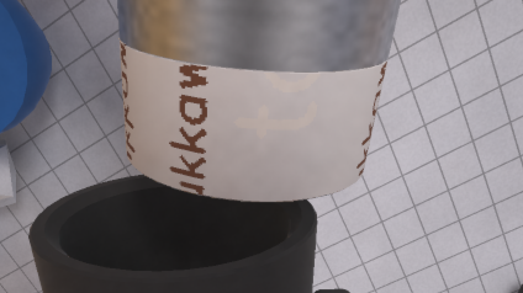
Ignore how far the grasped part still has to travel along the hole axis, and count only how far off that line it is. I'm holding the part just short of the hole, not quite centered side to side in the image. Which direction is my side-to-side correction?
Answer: Leftward.
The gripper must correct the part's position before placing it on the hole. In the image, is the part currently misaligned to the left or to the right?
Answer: To the right
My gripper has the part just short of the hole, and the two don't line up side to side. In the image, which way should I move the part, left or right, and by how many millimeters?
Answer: Left, 10.6 mm
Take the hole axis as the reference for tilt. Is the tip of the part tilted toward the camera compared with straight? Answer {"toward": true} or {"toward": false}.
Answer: {"toward": false}
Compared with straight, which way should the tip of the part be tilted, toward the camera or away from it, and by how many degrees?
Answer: Toward the camera, 4°
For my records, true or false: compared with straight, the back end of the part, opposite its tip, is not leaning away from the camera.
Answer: True
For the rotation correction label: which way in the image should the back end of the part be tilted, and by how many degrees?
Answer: Left, 5°
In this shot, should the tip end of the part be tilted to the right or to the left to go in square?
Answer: It should be tilted to the right.
